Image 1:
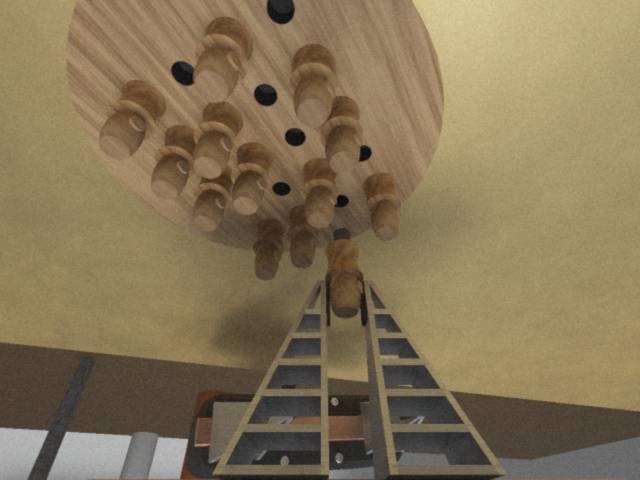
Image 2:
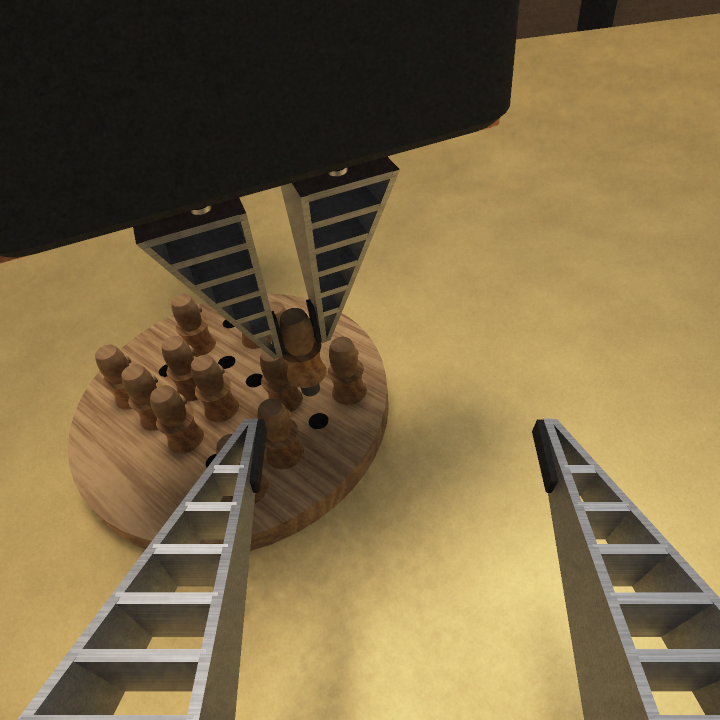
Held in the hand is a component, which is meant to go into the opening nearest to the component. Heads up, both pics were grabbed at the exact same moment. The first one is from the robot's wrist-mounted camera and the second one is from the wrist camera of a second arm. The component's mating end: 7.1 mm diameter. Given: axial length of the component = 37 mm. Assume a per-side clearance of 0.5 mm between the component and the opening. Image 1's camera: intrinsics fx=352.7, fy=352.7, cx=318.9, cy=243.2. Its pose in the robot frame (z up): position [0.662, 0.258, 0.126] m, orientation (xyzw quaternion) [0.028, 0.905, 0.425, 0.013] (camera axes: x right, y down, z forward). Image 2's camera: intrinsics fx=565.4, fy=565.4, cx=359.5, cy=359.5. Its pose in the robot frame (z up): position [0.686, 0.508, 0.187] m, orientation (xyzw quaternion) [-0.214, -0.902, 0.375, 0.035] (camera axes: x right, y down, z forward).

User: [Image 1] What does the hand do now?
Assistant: It's lined up and straight, so push it straight in.
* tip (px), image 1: [341, 233]
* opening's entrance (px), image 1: [340, 201]
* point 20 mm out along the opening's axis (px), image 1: [341, 234]
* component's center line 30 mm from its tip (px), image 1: [345, 295]
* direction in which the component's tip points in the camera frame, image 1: [0.00, -0.77, 0.64]
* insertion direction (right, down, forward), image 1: [0.00, -0.77, 0.64]
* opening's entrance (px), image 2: [318, 421]
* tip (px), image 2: [310, 389]
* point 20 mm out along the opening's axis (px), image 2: [310, 388]
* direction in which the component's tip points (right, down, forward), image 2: [0.10, 0.69, 0.72]
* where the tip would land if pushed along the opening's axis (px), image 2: [318, 421]
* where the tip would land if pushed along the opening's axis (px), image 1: [340, 201]
